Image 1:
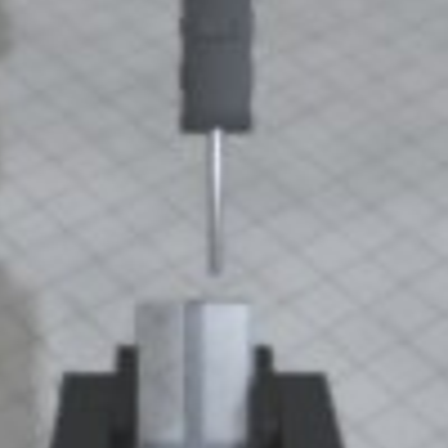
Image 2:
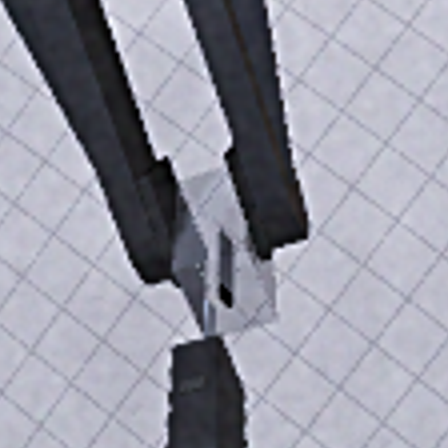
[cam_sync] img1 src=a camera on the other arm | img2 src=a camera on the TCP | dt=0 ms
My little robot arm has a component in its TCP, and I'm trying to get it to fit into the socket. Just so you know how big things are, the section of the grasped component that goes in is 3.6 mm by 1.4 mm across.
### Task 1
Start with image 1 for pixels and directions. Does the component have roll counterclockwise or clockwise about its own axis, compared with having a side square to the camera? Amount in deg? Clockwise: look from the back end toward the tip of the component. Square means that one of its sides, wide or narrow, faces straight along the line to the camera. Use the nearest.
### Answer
Hard to tell from this view: probably between 10° clockwise and 45° counterclockwise. I'd look again from closer, or from another side.

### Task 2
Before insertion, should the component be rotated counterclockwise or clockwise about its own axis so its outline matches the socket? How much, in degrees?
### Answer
Hard to tell from this view: somewhere between 12° clockwise and 31° counterclockwise. I'd look again from closer, or from another side.
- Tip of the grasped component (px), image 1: (215, 274)
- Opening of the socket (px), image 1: (193, 300)
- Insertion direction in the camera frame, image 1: [0.00, 1.00, 0.07]
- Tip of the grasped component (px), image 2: (210, 308)
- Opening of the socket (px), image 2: (225, 296)
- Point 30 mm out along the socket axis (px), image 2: (226, 443)
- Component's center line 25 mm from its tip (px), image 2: (208, 432)
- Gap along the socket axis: 3 mm
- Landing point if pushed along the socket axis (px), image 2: (210, 297)
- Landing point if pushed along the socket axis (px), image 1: (215, 301)

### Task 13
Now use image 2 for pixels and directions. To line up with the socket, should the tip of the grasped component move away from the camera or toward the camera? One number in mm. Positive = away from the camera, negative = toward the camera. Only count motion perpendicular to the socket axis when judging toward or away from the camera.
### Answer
0
